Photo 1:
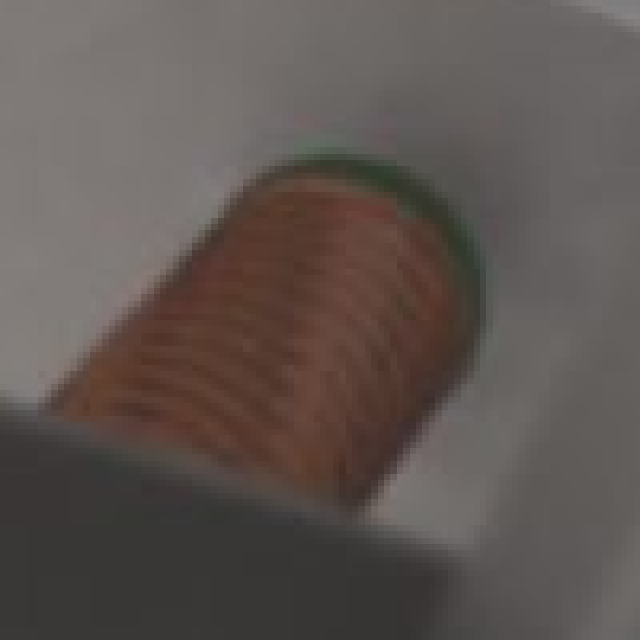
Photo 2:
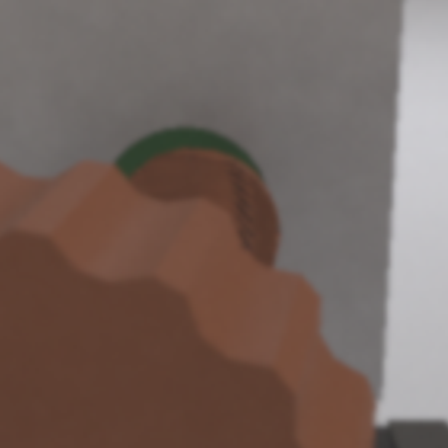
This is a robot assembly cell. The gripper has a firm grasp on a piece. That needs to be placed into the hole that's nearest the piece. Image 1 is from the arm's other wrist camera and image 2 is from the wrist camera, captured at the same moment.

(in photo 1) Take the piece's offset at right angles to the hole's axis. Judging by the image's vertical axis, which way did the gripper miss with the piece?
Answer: Up

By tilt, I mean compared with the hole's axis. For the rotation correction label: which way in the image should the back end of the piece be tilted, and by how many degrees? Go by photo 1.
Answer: Right, 4°

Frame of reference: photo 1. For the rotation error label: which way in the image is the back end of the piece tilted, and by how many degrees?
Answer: Left, 4°

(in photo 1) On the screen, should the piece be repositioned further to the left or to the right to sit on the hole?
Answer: It should be repositioned further to the left.

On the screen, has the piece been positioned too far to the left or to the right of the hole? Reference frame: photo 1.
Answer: It has been positioned too far to the right.

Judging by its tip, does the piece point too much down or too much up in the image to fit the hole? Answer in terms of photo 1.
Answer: up

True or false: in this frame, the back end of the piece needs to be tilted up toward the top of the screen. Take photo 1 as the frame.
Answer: True
